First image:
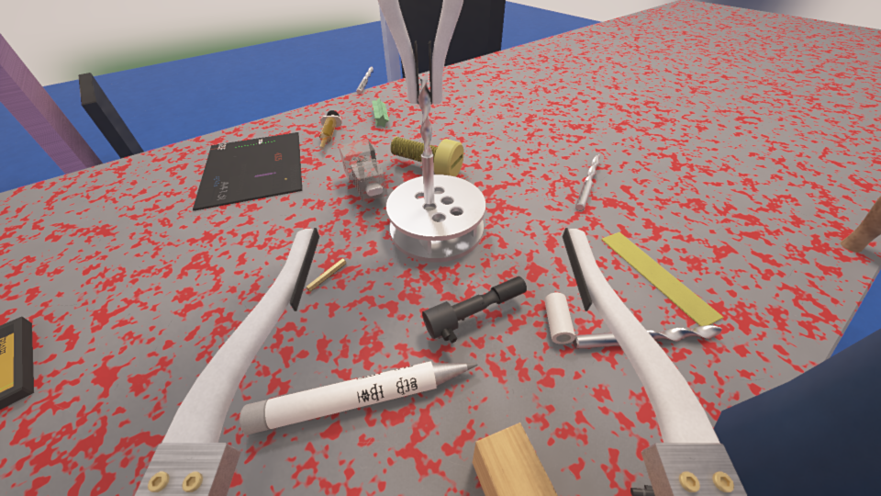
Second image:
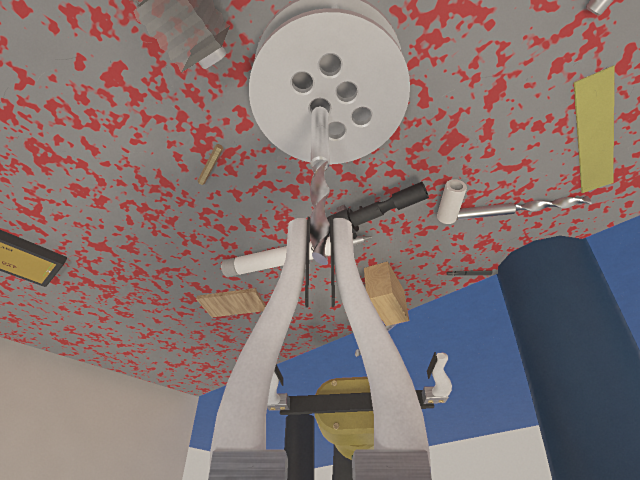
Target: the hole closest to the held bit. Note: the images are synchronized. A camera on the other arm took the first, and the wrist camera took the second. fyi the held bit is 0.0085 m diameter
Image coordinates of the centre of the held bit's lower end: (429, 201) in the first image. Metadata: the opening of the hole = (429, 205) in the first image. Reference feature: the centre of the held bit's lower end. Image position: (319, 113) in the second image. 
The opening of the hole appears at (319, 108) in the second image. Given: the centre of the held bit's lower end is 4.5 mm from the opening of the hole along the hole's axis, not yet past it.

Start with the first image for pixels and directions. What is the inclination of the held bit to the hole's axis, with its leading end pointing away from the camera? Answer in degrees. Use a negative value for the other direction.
0
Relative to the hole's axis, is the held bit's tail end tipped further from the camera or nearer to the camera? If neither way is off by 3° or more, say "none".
none
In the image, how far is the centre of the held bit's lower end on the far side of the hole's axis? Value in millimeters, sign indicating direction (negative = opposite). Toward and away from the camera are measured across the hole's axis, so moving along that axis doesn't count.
0
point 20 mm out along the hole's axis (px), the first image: (428, 185)
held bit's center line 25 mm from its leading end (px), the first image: (428, 175)
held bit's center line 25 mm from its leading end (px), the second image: (319, 141)
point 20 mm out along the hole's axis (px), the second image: (319, 130)
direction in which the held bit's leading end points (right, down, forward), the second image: [0.00, -0.75, 0.66]
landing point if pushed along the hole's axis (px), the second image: (319, 108)
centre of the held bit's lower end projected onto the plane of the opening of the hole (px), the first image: (429, 205)
